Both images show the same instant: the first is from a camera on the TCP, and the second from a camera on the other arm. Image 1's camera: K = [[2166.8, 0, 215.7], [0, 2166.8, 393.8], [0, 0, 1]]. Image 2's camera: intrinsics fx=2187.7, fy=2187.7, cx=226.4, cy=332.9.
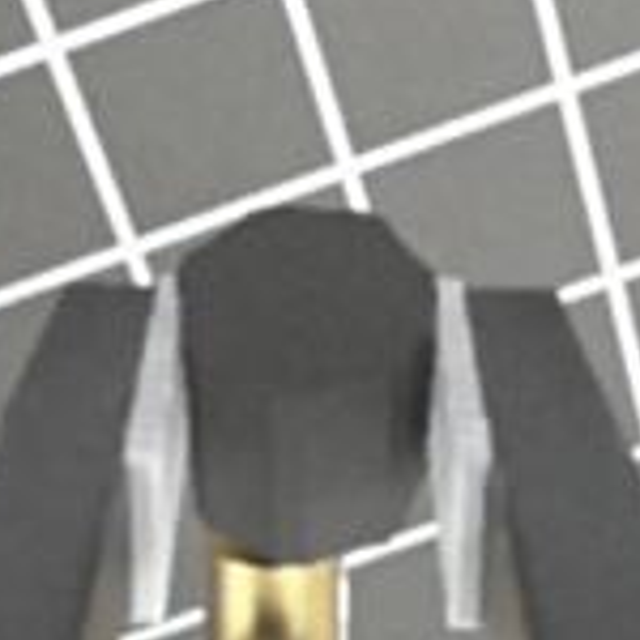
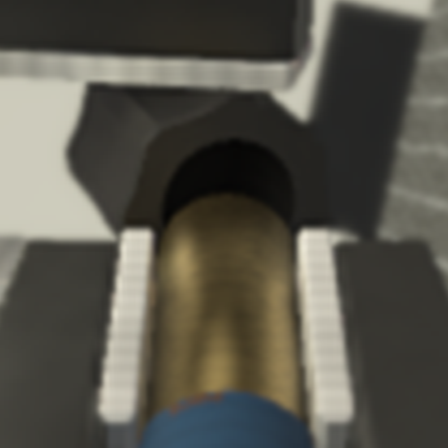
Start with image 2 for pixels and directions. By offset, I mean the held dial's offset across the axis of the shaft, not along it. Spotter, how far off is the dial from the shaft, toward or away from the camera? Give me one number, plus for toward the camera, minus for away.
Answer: +2.2 mm

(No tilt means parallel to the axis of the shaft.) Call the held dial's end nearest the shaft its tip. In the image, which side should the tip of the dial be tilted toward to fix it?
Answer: Left

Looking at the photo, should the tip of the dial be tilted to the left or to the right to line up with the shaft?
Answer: To the left.
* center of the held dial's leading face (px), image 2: [229, 205]
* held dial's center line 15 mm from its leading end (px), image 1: [304, 296]
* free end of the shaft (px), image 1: [270, 525]
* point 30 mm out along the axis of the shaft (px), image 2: [226, 122]
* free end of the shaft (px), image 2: [226, 259]
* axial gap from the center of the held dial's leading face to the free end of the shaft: 3.8 mm
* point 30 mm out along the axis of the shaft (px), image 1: [263, 58]

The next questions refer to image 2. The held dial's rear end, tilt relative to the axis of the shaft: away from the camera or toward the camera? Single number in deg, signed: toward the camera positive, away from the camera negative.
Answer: 0

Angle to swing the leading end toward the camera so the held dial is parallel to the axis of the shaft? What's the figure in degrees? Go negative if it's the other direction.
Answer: 0
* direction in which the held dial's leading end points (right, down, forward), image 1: [0.04, 0.65, 0.76]
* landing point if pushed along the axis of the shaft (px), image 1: [307, 524]
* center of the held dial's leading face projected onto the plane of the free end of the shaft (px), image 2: [229, 225]
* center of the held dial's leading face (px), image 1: [307, 471]
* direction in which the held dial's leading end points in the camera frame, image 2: [0.29, 0.35, -0.89]

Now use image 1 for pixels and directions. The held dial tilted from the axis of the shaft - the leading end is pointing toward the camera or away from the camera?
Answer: away

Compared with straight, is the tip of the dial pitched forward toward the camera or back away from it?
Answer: The tip is pitched back away from the camera.
